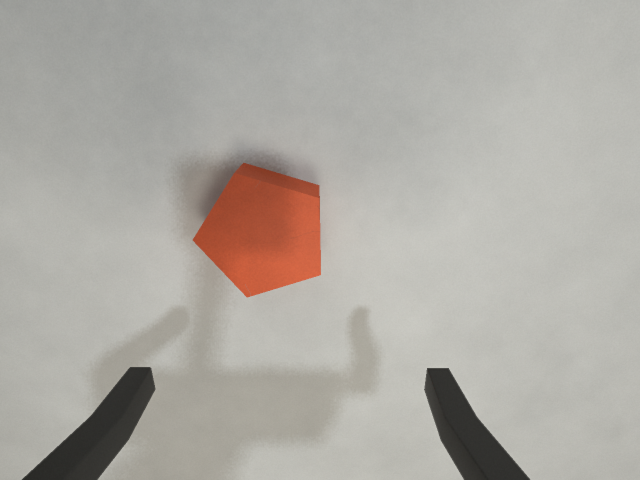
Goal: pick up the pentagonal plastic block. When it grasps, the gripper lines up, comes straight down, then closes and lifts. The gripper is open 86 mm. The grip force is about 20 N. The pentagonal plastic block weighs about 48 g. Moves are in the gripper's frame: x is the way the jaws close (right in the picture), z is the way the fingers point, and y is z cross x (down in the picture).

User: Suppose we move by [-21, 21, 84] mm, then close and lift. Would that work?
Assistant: No.

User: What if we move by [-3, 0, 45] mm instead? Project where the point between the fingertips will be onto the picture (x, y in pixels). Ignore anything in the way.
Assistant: [290, 302]

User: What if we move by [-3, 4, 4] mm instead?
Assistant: [282, 379]
